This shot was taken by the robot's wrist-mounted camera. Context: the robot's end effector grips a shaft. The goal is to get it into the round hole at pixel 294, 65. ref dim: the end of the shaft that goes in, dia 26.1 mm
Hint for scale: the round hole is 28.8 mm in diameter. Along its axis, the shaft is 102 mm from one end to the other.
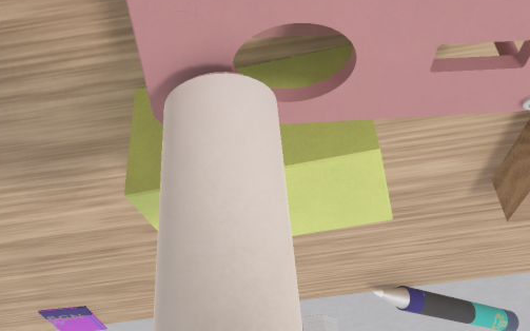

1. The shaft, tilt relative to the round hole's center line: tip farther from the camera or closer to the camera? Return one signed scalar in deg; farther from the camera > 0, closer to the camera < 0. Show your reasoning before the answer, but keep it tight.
Tip at (220, 100)
30 mm back along its center line: (224, 226)
If it were straight, that would be at (223, 225)
The difference has a component of 0.3 px farther from the camera
At about 2.17 px/mm, that's 0.3 / 2.17 = 0.1 mm
Its tail end leans asin(0.1 / 30) = 0° that way
Answer: 0

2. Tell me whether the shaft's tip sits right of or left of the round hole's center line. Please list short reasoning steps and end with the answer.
Tip at (220, 100), round hole at (294, 65)
Gap along the axis ≈ 3.4 mm
Pushed straight in, it lands at (220, 89)
Its miss has a component of 75.3 px left
Scale that way ≈ 4.26 px/mm
Offset = 75.3 / 4.26 = 17.7 mm
Answer: Left

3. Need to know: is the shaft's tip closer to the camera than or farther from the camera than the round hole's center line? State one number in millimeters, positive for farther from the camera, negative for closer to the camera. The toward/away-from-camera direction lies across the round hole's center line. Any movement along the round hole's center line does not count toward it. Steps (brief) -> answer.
Tip at (220, 100), round hole at (294, 65)
Gap along the axis ≈ 3.4 mm
Pushed straight in, it lands at (220, 89)
Its miss has a component of 18.0 px farther from the camera
Scale that way ≈ 2.61 px/mm
Offset = 18.0 / 2.61 = 6.9 mm
Answer: 6.9

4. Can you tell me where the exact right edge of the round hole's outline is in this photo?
(356, 60)

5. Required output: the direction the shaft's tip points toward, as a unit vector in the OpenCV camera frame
[-0.07, -0.72, 0.69]
